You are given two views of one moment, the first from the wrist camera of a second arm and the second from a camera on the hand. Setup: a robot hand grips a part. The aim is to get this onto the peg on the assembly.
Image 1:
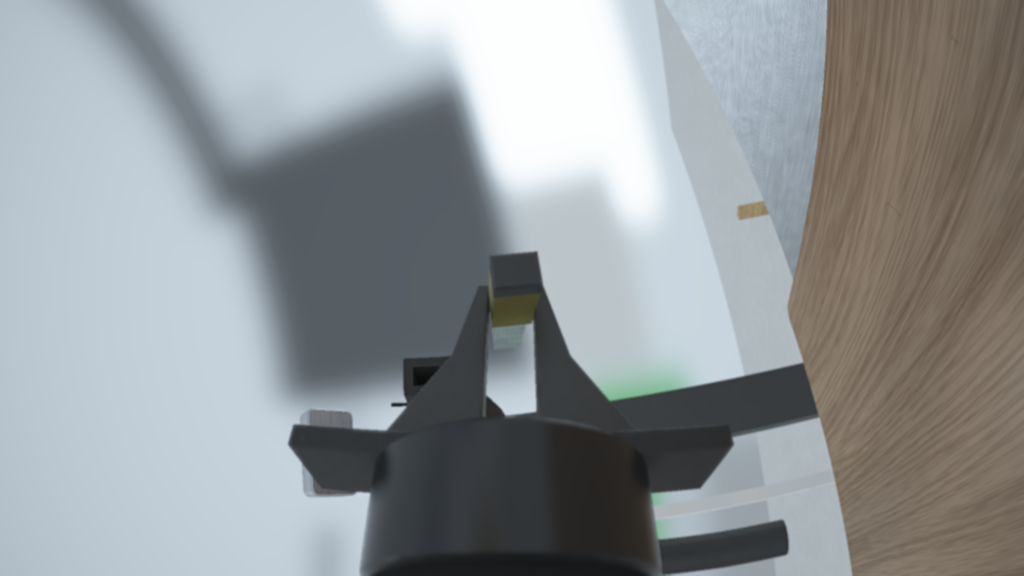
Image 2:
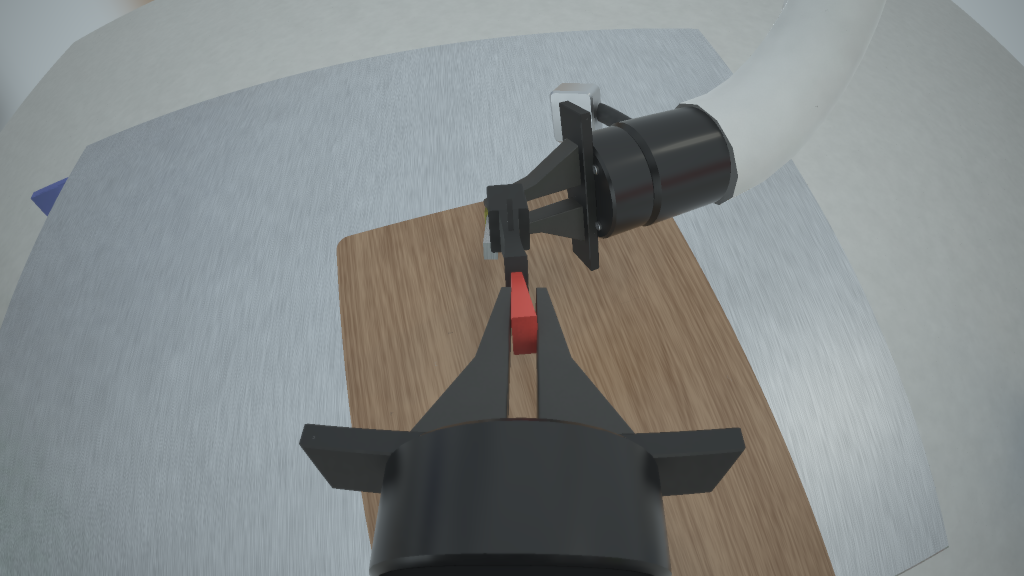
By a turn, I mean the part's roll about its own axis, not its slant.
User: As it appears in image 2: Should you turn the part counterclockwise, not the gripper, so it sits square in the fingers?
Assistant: no
